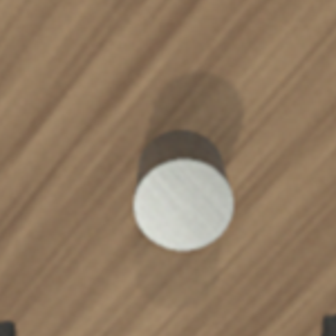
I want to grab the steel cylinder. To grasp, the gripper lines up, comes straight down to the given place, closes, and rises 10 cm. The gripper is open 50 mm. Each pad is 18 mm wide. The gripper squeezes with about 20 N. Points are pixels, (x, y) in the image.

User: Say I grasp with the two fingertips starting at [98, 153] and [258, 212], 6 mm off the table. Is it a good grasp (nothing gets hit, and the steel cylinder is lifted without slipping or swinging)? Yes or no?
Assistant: Yes
